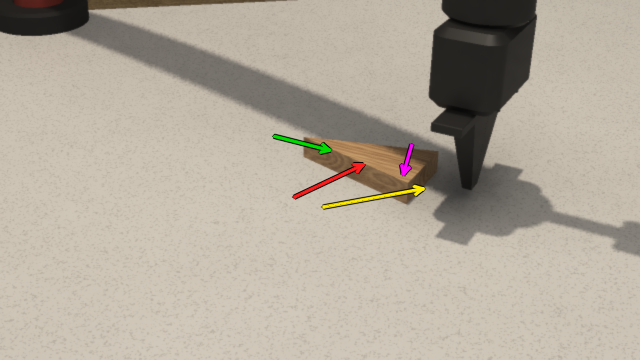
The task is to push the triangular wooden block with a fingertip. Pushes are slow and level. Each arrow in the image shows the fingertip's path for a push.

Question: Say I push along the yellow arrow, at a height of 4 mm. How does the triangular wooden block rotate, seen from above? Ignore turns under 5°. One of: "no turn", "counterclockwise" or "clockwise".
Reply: counterclockwise
